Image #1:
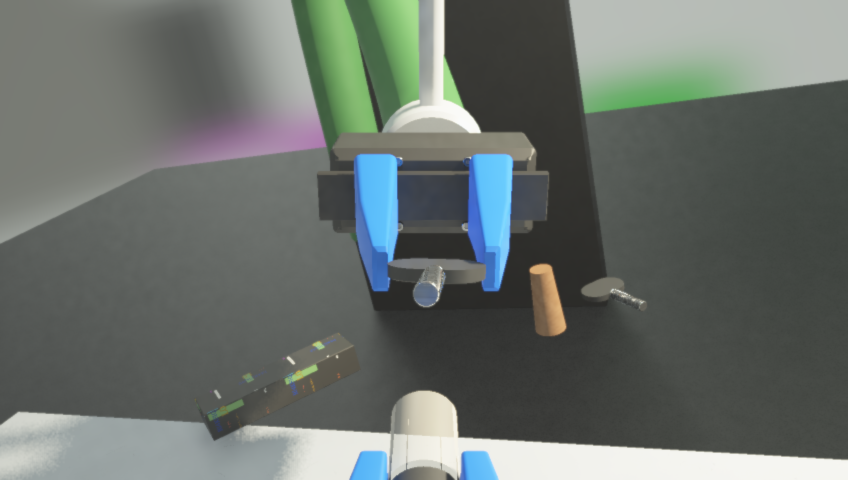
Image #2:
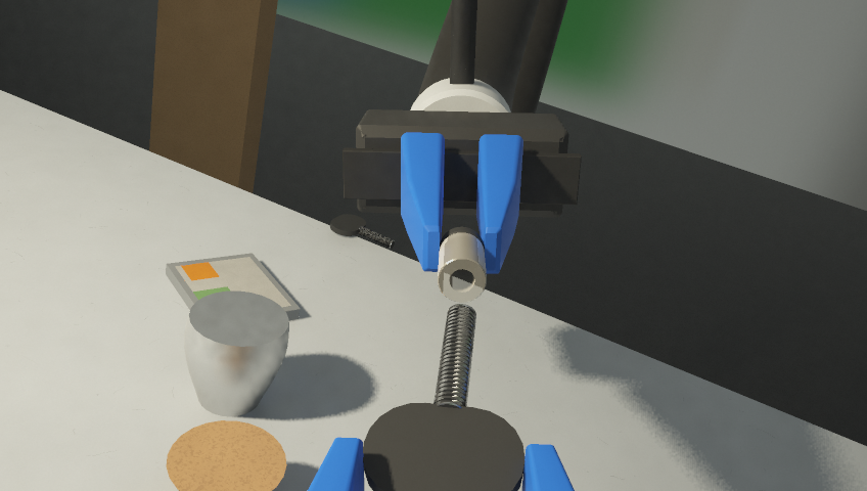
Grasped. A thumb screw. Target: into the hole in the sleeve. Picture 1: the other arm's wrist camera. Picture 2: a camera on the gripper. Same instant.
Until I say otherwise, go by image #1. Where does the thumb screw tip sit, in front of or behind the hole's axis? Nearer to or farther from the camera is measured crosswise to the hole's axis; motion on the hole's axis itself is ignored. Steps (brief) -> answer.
Image #1: tip at (426, 294), hole at (424, 415)
Image #2: tip at (462, 313), hole at (462, 280)
Let g be the gap along the axis, d the offset away from image #1's camera, and s the offset to the right in image #1
s ≈ 0.6 mm
In image #1 it looks 35.2 mm out along the axis: 0.65 g - 0.76 d = 35.2
In image #2 it looks 8.6 mm out along the axis: 0.41 g + 0.91 d - 0.04 s = 8.6
Solving: g = 42.7 mm, d = -9.8 mm
Answer: in front

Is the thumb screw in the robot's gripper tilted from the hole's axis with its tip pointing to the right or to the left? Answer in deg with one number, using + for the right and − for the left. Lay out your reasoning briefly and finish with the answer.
Tip at (426, 294)
50 mm back along its center line: (437, 268)
If it were straight, that would be at (425, 223)
The difference has a component of 11.9 px to the right
At about 2.74 px/mm, that's 11.9 / 2.74 = 4.3 mm
Its tail end leans asin(4.3 / 50) = 5° that way, so its tip points to the left
Answer: -5

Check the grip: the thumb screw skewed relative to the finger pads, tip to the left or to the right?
left

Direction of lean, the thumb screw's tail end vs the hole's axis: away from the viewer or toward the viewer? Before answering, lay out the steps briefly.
Tip at (426, 294)
50 mm back along its center line: (437, 268)
If it were straight, that would be at (425, 223)
The difference has a component of 40.8 px away from the viewer
At about 2.45 px/mm, that's 40.8 / 2.45 = 16.7 mm
Its tail end leans asin(16.7 / 50) = 20° that way, so its tip points toward the viewer
Answer: away

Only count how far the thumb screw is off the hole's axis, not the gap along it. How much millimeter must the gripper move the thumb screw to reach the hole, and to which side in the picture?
0.6 mm to the left

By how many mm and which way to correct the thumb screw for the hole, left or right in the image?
0.6 mm left
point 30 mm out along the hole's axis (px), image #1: (424, 346)
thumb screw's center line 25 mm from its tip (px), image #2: (452, 388)
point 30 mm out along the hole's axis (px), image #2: (462, 323)
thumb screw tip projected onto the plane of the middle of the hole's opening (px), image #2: (461, 253)
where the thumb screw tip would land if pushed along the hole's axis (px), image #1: (426, 384)
